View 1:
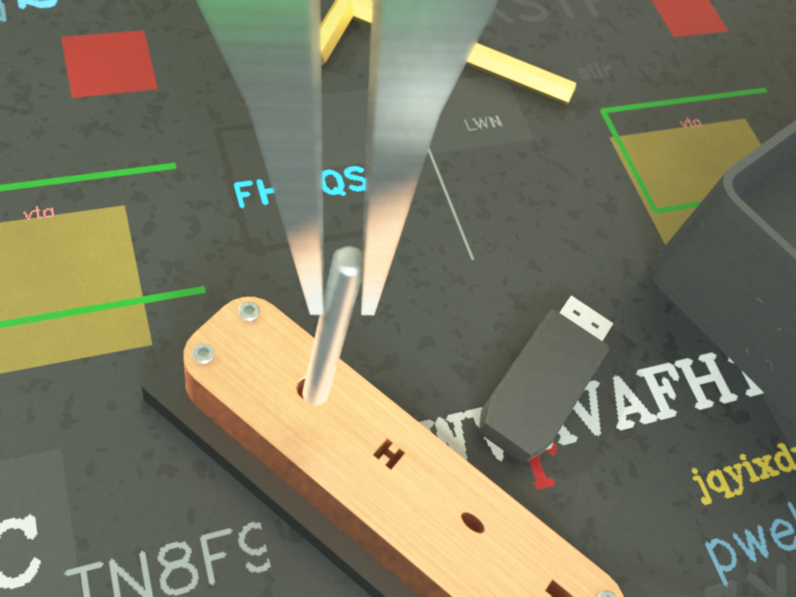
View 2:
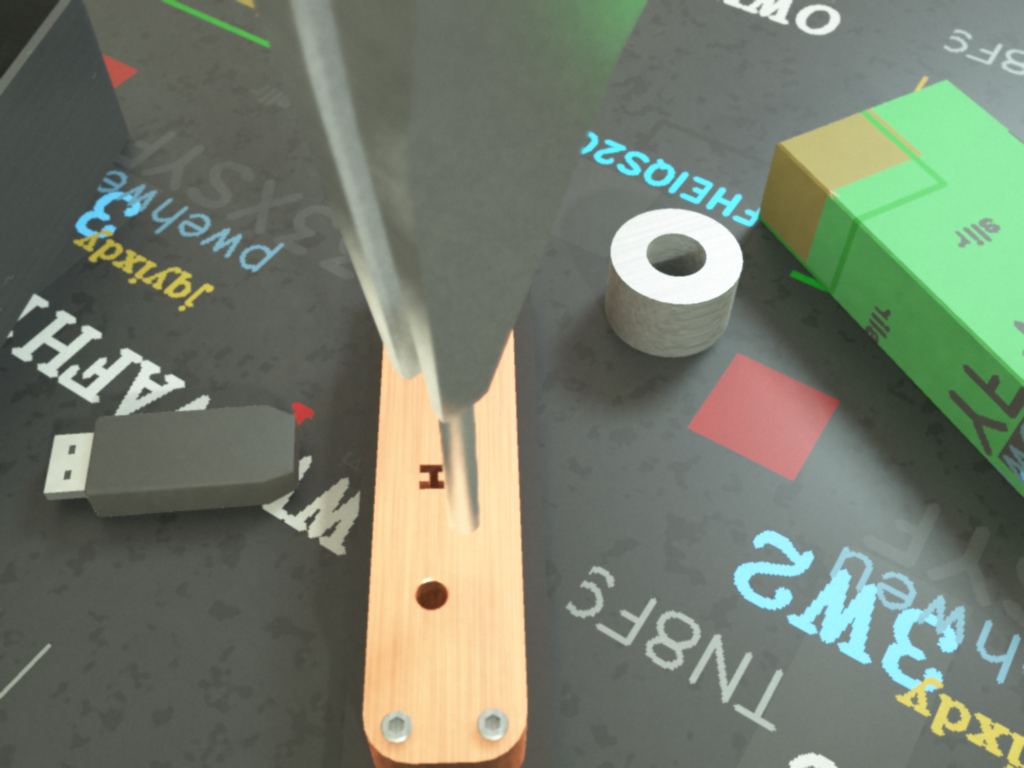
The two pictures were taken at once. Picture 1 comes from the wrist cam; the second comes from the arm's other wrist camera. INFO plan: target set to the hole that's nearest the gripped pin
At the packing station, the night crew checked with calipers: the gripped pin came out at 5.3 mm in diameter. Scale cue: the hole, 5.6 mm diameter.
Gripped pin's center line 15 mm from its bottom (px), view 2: (460, 472)
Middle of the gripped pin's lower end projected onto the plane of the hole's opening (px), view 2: (467, 566)
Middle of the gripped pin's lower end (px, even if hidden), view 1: (315, 394)
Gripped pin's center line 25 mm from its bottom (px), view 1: (329, 340)
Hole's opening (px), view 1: (308, 388)
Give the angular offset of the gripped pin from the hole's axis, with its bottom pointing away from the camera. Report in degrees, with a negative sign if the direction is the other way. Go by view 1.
-1
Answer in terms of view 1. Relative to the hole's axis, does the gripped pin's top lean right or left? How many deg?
0°
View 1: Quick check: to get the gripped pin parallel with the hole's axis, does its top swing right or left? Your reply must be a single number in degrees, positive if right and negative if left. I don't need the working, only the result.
0
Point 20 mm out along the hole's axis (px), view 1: (317, 350)
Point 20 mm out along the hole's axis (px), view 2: (424, 536)
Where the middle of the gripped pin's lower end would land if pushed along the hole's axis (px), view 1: (308, 421)
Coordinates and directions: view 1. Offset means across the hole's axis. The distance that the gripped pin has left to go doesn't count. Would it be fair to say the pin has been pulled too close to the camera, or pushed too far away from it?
pulled
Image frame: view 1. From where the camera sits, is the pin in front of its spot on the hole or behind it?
in front
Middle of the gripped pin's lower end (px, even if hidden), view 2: (464, 522)
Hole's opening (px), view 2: (431, 594)
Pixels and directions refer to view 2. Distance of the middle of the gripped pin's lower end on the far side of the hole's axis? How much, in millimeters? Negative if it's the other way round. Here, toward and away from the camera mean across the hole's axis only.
4.7
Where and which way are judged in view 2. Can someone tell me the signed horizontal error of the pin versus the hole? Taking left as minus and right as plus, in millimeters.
+6.5 mm
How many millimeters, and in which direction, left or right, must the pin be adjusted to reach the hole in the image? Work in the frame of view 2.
6.5 mm, left
